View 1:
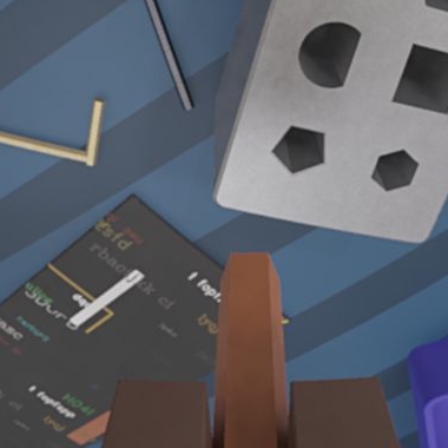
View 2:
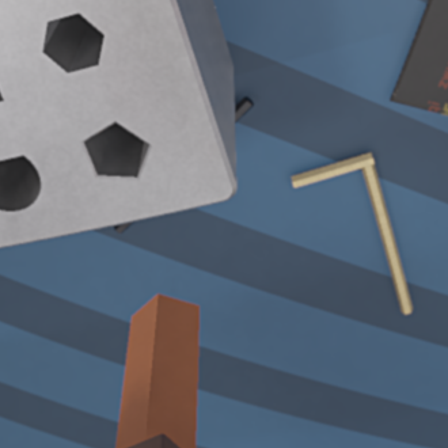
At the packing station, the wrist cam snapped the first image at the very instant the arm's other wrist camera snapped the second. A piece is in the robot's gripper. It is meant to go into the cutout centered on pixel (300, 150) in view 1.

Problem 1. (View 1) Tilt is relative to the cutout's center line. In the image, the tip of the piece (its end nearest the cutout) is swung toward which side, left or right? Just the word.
right
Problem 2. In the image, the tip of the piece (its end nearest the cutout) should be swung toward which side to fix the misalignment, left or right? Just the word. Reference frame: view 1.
left
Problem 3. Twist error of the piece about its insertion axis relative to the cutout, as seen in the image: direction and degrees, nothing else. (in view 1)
counterclockwise 15.9°
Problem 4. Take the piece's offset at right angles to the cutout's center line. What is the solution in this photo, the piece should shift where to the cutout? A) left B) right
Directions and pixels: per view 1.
B
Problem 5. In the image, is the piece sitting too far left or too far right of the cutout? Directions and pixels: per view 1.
Left
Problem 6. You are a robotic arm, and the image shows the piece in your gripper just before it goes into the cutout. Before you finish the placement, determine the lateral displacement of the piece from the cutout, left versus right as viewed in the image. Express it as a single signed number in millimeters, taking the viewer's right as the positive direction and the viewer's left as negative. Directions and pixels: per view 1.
-11.8 mm
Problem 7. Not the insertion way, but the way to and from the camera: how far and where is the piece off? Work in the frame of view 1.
3.6 mm too far from the camera
